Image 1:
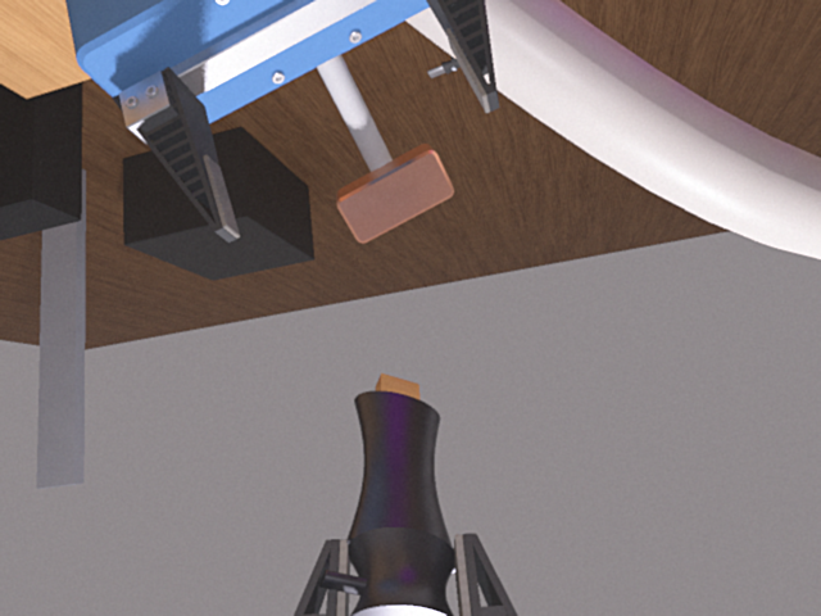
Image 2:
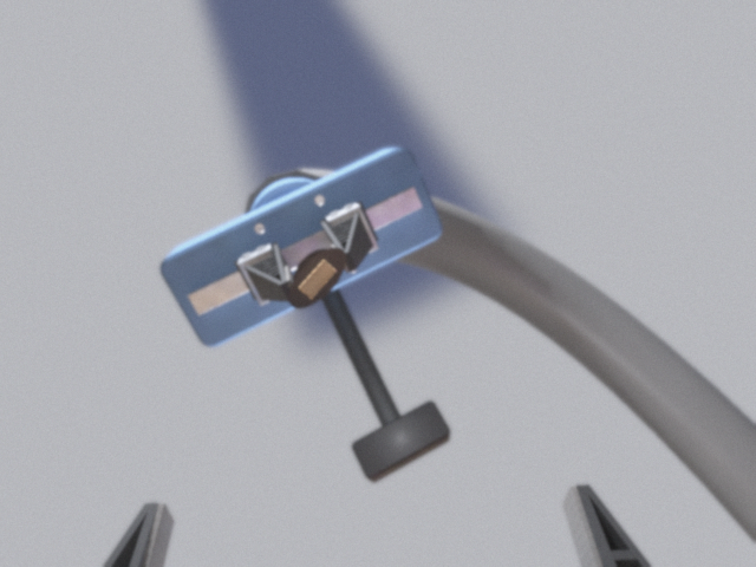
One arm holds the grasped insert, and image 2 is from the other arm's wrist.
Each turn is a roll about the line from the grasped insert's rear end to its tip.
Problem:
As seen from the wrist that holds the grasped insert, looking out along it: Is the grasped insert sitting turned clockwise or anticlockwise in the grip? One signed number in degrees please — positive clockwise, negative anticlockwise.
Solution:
22
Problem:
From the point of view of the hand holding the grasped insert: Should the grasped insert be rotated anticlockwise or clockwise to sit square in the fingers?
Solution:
anticlockwise
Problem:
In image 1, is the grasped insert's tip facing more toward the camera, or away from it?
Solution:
away
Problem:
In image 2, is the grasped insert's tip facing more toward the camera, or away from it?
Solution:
toward
